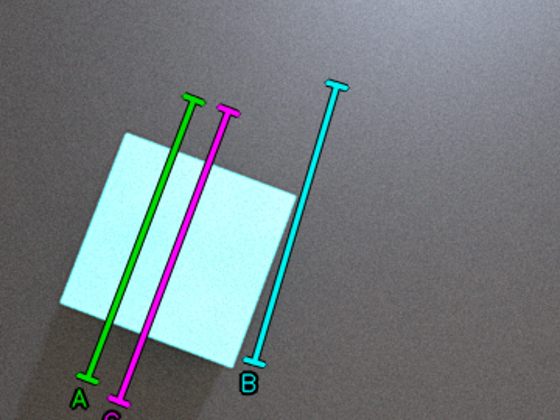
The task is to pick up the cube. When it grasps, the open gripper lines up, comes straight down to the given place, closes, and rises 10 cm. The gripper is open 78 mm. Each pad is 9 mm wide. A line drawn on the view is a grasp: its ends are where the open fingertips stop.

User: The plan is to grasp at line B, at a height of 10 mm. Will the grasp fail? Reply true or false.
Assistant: true
